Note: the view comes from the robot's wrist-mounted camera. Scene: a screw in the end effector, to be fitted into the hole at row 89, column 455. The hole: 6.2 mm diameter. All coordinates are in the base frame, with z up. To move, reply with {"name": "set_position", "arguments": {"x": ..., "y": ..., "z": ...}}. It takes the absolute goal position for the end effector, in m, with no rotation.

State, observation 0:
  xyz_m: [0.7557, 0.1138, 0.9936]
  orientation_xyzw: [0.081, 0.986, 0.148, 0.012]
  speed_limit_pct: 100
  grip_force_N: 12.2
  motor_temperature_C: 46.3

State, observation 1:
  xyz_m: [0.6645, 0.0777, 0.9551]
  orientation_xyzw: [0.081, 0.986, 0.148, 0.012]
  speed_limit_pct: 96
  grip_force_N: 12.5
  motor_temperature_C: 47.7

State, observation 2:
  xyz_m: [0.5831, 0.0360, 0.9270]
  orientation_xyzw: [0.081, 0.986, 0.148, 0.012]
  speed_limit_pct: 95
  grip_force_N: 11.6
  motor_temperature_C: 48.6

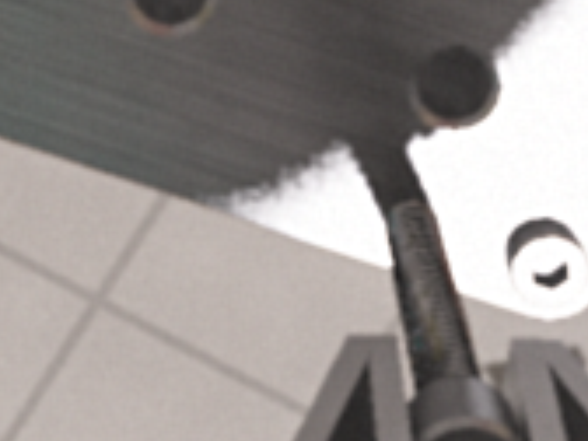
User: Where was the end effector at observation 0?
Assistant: [0.7557, 0.1138, 0.9936]
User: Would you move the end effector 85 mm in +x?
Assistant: {"name": "set_position", "arguments": {"x": 0.6681, "y": 0.0360, "z": 0.9270}}
